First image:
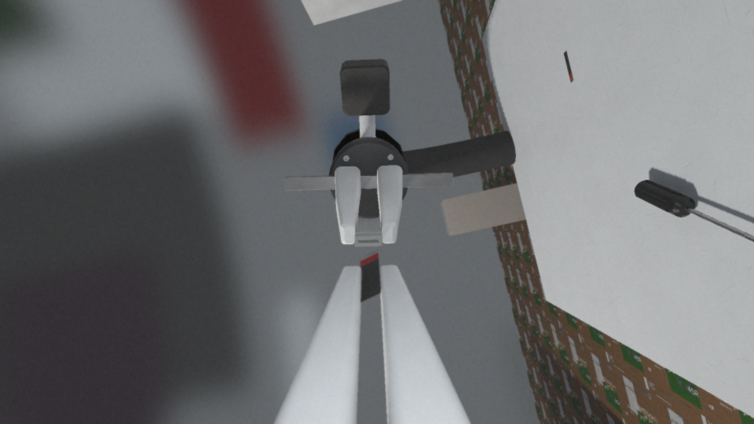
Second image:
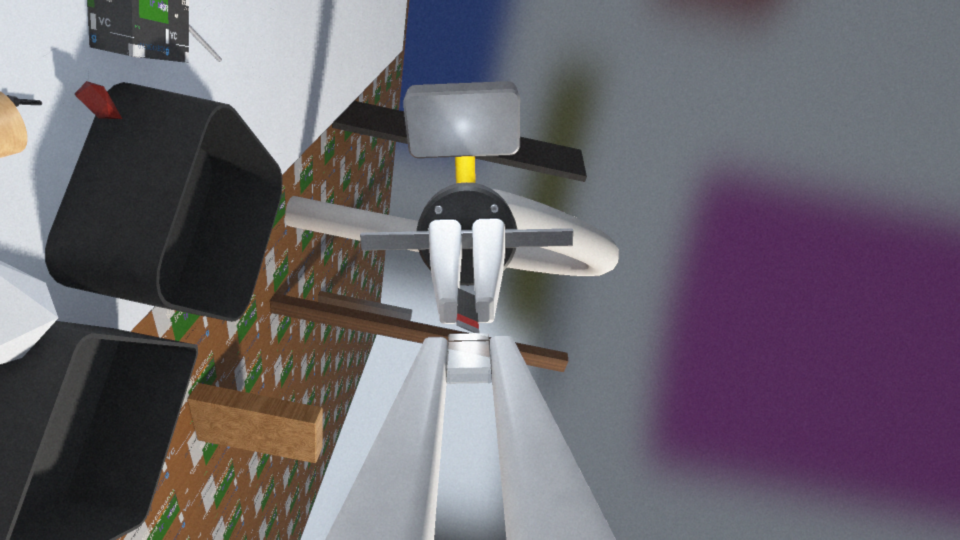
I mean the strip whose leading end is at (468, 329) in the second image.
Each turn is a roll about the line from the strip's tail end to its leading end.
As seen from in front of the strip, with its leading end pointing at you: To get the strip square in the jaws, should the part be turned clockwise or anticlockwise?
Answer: Anticlockwise

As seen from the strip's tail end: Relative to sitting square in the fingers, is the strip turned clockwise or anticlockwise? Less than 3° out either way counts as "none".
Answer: Anticlockwise
